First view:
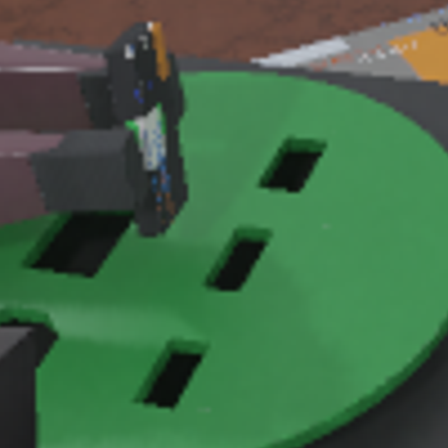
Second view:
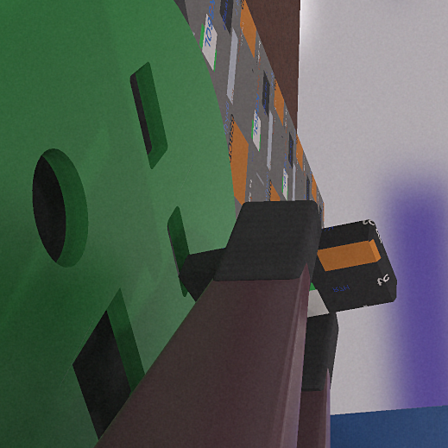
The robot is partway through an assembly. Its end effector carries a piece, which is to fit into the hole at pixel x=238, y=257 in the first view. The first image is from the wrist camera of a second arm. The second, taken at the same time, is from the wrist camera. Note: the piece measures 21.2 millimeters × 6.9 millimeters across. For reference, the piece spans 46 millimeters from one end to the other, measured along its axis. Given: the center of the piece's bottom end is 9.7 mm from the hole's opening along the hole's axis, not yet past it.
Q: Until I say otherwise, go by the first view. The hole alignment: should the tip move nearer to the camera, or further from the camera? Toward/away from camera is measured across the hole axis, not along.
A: nearer
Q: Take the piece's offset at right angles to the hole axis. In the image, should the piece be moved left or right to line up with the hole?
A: Right
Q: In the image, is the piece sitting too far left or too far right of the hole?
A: Left
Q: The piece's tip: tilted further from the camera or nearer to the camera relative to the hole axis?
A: nearer
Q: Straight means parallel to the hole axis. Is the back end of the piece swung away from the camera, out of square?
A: Yes
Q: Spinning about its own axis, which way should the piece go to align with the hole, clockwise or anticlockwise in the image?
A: It should go clockwise.
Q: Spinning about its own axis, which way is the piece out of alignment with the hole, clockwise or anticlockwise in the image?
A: It's out anticlockwise.
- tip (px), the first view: [164, 218]
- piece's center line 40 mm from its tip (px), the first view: [137, 59]
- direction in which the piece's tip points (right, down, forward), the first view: [0.09, 0.92, 0.38]
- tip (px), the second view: [200, 295]
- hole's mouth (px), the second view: [181, 251]
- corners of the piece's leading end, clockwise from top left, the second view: [185, 258], [220, 312], [214, 330], [177, 276]
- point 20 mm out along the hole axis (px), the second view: [257, 246]
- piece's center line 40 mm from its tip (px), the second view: [360, 265]
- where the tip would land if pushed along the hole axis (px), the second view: [158, 298]
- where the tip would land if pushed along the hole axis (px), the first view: [171, 249]
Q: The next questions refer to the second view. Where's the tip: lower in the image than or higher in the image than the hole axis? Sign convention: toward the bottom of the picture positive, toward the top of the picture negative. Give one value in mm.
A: +10.9
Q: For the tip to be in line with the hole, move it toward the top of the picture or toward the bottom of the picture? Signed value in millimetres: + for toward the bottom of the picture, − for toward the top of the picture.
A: -10.9
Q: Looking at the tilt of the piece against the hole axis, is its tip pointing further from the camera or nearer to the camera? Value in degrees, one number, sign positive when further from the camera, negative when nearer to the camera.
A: +11.9
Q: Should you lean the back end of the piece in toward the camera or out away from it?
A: away
